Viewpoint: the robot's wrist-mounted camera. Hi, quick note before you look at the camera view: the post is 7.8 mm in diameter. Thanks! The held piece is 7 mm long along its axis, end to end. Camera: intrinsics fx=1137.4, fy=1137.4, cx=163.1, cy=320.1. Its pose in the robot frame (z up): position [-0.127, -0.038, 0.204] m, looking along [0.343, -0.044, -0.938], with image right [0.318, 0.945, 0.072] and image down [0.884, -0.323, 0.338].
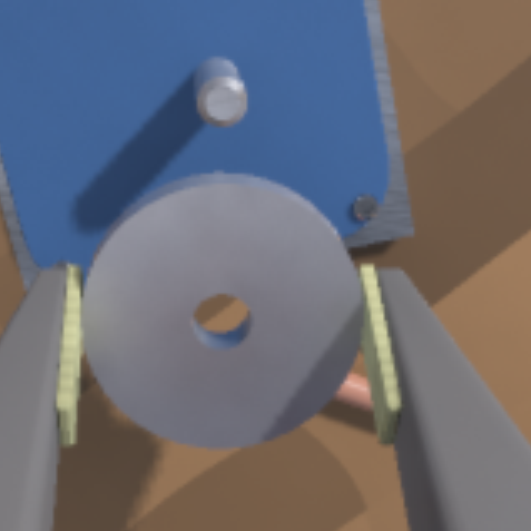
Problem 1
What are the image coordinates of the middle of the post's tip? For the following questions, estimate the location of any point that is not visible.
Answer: [222, 103]
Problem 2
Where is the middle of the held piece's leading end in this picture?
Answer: [220, 305]
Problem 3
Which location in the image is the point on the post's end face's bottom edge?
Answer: [222, 120]
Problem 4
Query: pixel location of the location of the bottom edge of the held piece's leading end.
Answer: [217, 428]
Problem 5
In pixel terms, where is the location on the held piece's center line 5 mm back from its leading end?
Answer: [221, 317]
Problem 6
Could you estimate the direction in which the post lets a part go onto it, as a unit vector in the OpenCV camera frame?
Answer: [0.00, -0.35, 0.94]
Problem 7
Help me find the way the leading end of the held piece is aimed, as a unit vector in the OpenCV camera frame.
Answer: [0.00, -0.35, 0.94]
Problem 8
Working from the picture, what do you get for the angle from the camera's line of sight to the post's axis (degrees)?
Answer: 10.3°
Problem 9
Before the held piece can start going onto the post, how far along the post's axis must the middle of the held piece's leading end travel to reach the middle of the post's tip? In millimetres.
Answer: Can't tell exactly when looking along the axis: roughly 0 to 16 mm. A side view would help.
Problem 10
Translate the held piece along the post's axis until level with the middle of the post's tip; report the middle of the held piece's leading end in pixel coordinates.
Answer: [217, 282]
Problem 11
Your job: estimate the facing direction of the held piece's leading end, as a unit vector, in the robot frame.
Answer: [0.01, 0.07, -1.00]
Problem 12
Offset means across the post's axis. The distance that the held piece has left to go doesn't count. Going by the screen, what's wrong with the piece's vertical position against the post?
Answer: It's low
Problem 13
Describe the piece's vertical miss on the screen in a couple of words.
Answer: Too far down
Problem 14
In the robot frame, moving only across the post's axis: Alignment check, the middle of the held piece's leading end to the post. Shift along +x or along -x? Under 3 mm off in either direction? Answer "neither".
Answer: -x
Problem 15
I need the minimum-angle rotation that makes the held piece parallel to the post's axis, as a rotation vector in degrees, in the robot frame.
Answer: [0, 0, 0]
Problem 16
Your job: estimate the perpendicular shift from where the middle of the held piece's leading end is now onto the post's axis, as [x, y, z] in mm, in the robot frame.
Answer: [-27.4, 9.6, 0.5]
